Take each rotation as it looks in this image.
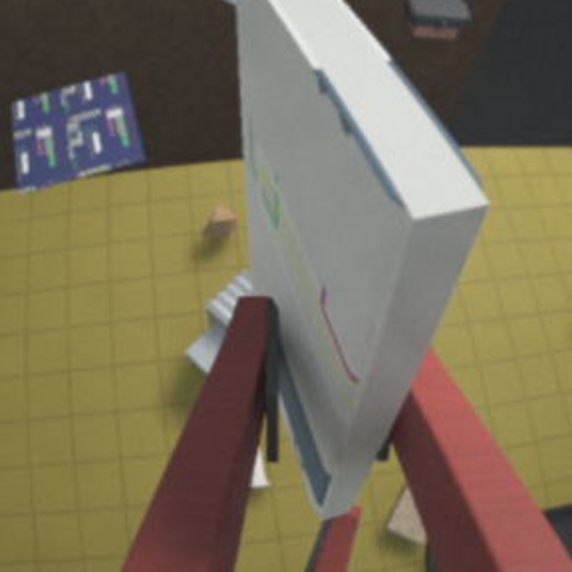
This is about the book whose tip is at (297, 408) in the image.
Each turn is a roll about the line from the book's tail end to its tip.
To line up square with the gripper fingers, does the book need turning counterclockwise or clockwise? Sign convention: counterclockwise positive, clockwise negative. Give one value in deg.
-16.7

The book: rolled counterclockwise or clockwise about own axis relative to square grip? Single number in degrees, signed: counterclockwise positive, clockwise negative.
16.7
